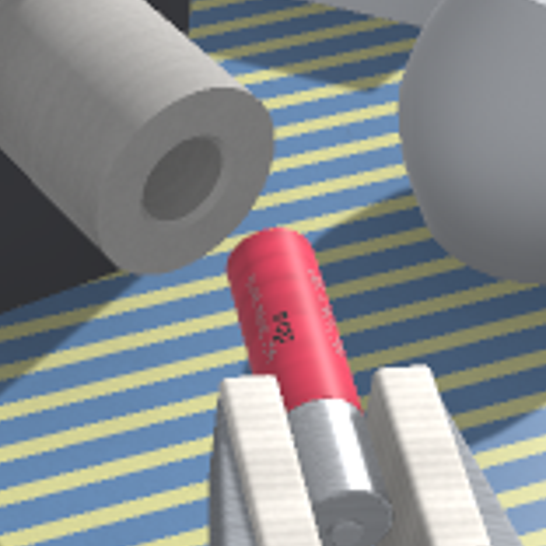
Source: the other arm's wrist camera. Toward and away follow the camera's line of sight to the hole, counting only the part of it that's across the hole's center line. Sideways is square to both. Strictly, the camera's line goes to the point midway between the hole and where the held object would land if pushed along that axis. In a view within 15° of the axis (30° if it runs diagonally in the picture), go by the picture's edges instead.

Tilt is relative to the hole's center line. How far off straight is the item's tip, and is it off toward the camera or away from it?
16°, away from the camera

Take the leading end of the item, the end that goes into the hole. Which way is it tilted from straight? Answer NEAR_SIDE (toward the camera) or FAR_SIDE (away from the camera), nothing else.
FAR_SIDE

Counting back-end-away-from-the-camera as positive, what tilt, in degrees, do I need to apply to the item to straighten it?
16 degrees

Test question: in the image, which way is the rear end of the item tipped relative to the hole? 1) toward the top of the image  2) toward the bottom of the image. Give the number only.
2

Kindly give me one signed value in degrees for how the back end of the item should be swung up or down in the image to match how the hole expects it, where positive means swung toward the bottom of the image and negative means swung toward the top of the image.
-19°

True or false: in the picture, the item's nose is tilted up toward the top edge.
True
